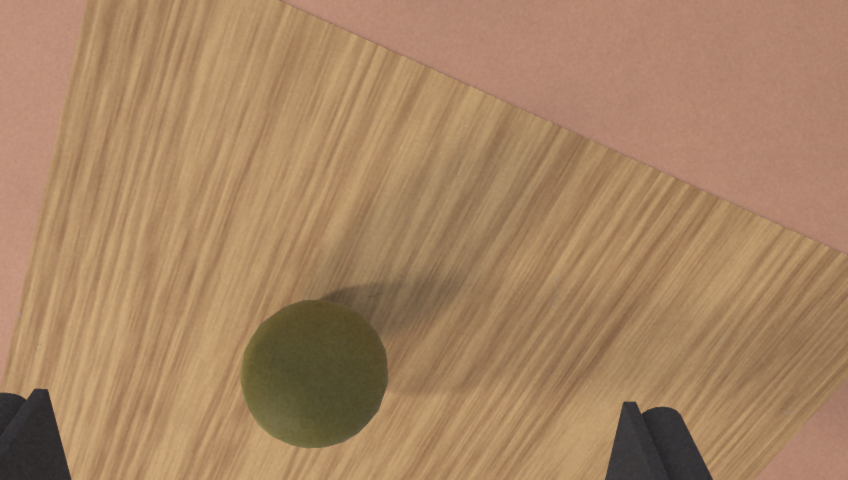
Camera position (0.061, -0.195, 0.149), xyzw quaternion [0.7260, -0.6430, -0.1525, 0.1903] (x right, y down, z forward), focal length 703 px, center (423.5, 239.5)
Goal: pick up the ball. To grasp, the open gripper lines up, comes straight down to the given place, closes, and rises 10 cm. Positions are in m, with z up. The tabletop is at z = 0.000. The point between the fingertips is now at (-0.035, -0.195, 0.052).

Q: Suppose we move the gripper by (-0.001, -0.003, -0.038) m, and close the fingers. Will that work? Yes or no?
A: Yes

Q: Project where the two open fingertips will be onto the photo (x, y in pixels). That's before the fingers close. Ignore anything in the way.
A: (148, 322) and (581, 334)
